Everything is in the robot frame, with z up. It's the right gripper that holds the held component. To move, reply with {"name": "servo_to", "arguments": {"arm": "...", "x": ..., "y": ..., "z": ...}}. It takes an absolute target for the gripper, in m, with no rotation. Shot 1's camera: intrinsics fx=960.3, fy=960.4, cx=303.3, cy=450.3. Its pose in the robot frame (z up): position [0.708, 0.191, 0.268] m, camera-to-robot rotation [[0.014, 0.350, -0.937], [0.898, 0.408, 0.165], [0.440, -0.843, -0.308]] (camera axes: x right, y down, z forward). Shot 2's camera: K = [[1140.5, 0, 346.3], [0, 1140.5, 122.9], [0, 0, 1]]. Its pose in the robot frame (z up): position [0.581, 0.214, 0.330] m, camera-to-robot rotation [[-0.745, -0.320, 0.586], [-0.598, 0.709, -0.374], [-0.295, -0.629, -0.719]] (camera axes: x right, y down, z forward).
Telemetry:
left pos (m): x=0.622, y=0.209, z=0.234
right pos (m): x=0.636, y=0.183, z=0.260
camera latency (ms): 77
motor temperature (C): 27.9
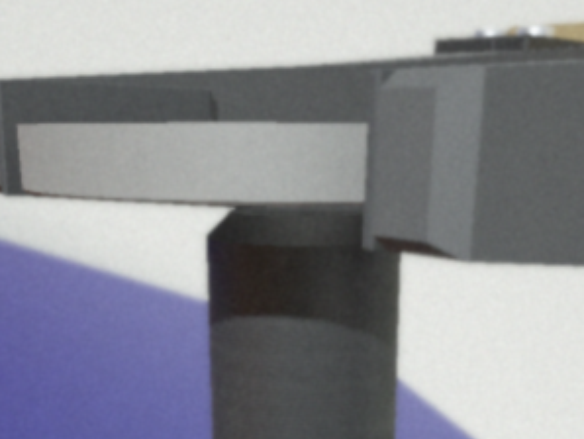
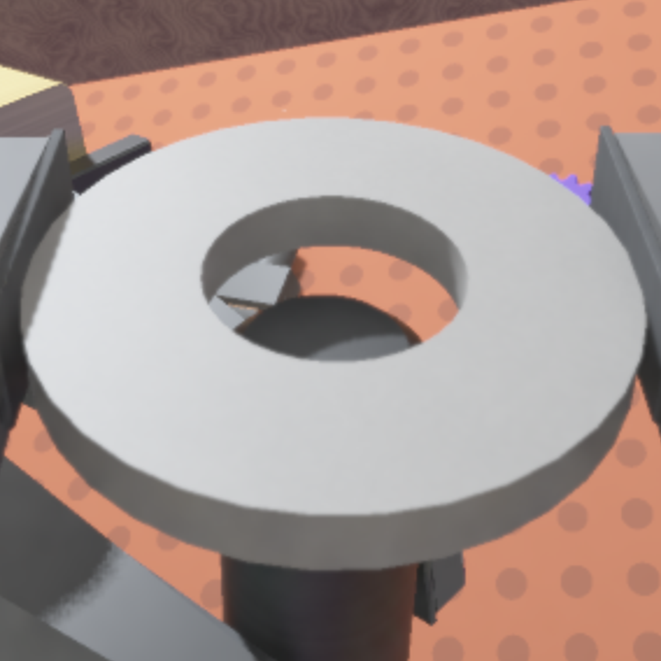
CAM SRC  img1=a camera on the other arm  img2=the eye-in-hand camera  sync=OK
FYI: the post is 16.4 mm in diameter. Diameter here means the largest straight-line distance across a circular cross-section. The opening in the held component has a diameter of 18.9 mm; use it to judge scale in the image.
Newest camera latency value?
77 ms
